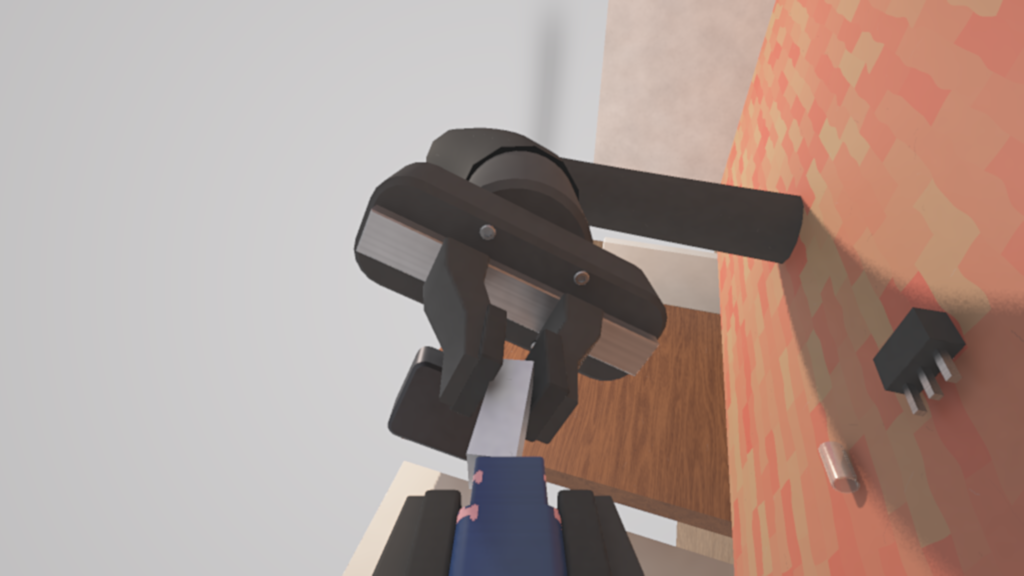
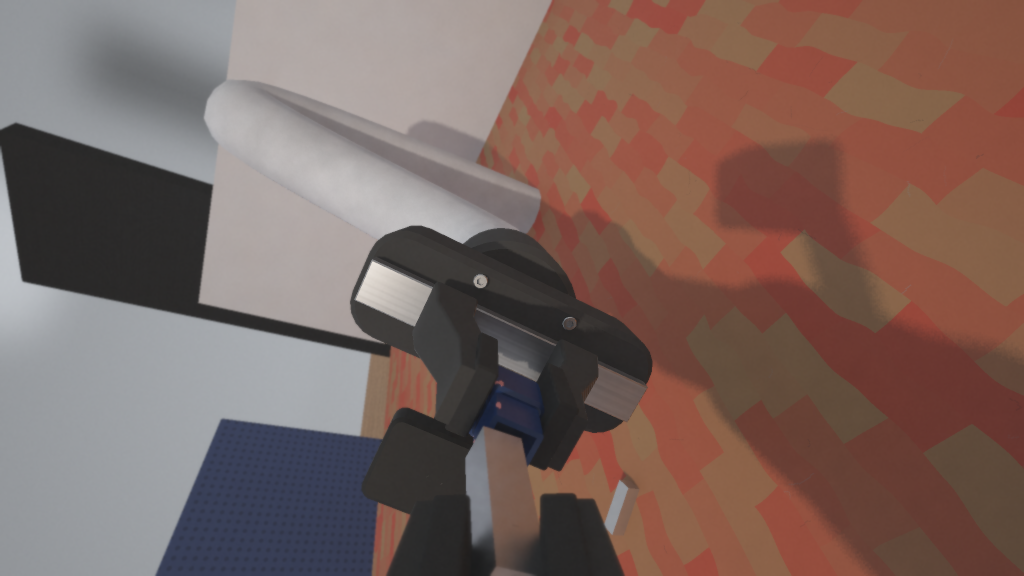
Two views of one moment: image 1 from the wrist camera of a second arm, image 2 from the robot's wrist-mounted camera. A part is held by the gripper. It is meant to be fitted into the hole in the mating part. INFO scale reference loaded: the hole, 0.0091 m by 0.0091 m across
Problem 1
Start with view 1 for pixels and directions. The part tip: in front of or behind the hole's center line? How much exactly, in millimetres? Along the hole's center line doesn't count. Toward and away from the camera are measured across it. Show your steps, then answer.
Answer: View 1: tip at (491, 474), hole at (509, 484)
View 2: tip at (493, 448), hole at (507, 447)
Let g be the gap along the axis, d the offset away from view 1's camera, and s the offset to the right in view 1
s ≈ -3.2 mm
In view 1 it looks 1.5 mm out along the axis: 0.69 g - 0.73 d - 0.02 s = 1.5
In view 2 it looks -3.0 mm across the axis (right is positive): 0.45 d + 0.89 s = -3.0
Solving: g = 1.7 mm, d = -0.3 mm
Final answer: 0.3 mm in front
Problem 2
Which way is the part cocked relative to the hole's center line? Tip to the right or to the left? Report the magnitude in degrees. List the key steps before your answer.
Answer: Tip at (491, 474)
20 mm back along its center line: (509, 400)
If it were straight, that would be at (495, 407)
The difference has a component of 12.9 px to the right
At about 4.57 px/mm, that's 12.9 / 4.57 = 2.8 mm
Its rear end leans asin(2.8 / 20) = 8° that way, so its tip points to the left
Final answer: 8° left
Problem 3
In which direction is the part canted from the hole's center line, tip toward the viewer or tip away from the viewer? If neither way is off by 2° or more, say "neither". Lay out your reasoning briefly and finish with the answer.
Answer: Tip at (491, 474)
20 mm back along its center line: (509, 400)
If it were straight, that would be at (495, 407)
The difference has a component of 8.8 px toward the viewer
At about 3.93 px/mm, that's 8.8 / 3.93 = 2.2 mm
Its rear end leans asin(2.2 / 20) = 6° that way, so its tip points away from the viewer
Final answer: away
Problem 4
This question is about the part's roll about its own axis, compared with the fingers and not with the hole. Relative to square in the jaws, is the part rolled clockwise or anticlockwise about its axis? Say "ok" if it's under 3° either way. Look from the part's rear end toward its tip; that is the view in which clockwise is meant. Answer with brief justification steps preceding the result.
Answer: Across its tip, its midline runs from (467, 471) to (515, 477)
Square in the fingers, that would run from (469, 463) to (512, 484)
So it's rolled about 27° clockwise
Final answer: clockwise
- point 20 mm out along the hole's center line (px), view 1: (510, 414)
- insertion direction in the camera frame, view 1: [0.00, 0.32, -0.95]
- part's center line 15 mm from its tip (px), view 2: (500, 509)
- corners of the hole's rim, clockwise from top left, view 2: (497, 421), (536, 438), (517, 473), (478, 457)
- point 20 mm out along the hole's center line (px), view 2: (511, 517)
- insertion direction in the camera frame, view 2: [-0.04, -0.20, 0.98]
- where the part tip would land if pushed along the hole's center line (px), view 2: (493, 442)
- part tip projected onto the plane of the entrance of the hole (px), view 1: (490, 483)
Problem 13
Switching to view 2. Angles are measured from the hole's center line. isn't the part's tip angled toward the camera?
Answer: yes
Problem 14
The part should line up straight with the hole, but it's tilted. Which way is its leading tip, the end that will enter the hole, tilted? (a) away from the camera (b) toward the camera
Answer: b
